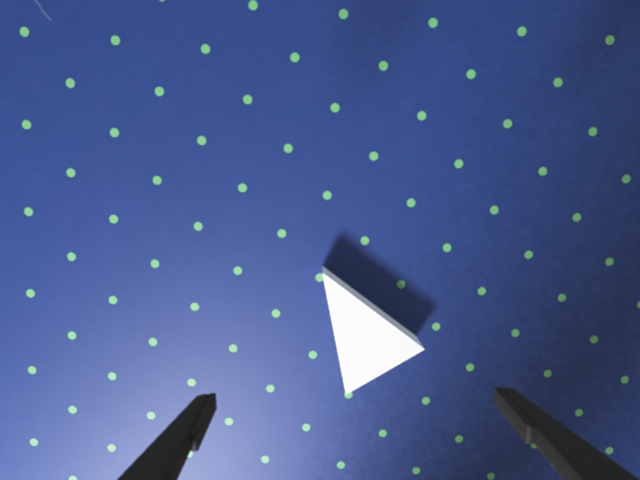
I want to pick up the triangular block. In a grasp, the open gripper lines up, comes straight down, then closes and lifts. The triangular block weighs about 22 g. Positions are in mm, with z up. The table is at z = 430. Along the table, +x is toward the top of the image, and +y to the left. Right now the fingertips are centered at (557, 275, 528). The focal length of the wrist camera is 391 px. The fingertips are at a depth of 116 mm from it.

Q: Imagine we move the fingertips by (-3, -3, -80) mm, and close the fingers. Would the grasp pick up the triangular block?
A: No.
